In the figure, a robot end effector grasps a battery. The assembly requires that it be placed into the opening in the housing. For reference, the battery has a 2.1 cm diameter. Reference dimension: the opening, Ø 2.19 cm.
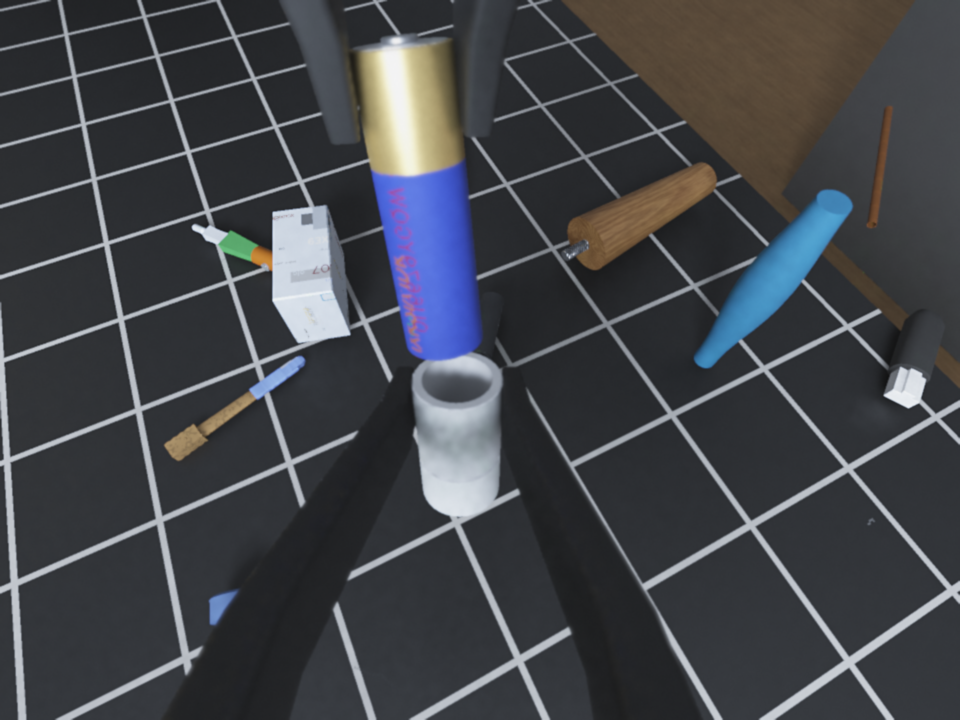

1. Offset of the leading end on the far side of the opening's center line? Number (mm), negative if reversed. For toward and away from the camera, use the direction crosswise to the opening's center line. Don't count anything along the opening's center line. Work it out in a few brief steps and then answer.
Leading end at (445, 339), opening at (457, 378)
Gap along the axis ≈ 18.5 mm
Pushed straight in, it lands at (447, 389)
Its miss has a component of 10.3 px to the near side
Scale that way ≈ 2.19 px/mm
Offset = 10.3 / 2.19 = 4.7 mm
Final answer: -4.7
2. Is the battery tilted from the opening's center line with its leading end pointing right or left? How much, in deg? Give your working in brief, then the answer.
Leading end at (445, 339)
50 mm back along its center line: (416, 149)
If it were straight, that would be at (435, 152)
The difference has a component of 18.8 px left
At about 4.62 px/mm, that's 18.8 / 4.62 = 4.1 mm
Its tail end leans asin(4.1 / 50) = 5° that way, so its leading end points right
Final answer: right, 5°
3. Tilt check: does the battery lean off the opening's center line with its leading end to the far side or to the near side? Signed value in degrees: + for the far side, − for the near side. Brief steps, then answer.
Leading end at (445, 339)
50 mm back along its center line: (416, 149)
If it were straight, that would be at (435, 152)
The difference has a component of 4.4 px to the far side
At about 1.43 px/mm, that's 4.4 / 1.43 = 3.1 mm
Its tail end leans asin(3.1 / 50) = 4° that way, so its leading end points to the near side
Final answer: -4
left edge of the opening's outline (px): (421, 380)
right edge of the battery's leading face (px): (482, 335)
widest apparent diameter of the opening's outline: 71 px
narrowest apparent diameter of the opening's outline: 47 px
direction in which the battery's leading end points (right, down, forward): [0.09, 0.81, 0.58]
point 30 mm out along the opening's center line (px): (454, 294)
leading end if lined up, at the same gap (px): (455, 329)
